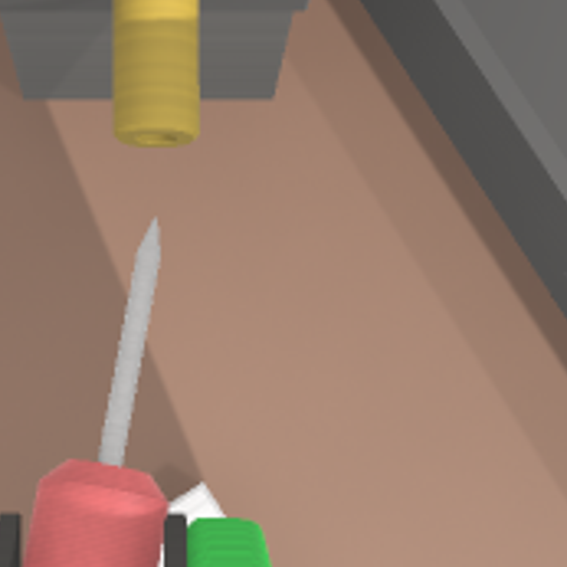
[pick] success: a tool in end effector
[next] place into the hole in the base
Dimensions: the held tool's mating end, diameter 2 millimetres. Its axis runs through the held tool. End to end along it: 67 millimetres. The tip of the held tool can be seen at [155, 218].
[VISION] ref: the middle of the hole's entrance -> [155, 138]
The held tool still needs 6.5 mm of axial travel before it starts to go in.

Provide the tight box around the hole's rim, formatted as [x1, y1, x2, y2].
[136, 133, 174, 143]

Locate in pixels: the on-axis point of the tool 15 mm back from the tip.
[122, 393]

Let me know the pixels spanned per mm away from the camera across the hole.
2.9

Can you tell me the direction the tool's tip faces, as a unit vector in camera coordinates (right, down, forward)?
[0.18, -0.95, 0.26]

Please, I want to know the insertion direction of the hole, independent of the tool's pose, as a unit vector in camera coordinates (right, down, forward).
[0.00, -0.97, 0.25]

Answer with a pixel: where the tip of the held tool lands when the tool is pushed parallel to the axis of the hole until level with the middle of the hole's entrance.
[155, 144]

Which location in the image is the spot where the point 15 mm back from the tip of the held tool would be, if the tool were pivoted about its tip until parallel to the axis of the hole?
[155, 397]

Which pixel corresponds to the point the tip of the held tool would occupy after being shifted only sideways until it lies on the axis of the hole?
[155, 213]

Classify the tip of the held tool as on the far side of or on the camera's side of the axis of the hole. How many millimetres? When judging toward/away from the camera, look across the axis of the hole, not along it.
2.1 mm to the far side

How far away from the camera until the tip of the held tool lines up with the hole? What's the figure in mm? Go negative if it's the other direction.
-2.1

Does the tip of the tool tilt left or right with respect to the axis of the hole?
right

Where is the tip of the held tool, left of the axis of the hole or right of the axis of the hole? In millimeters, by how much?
0.0 mm
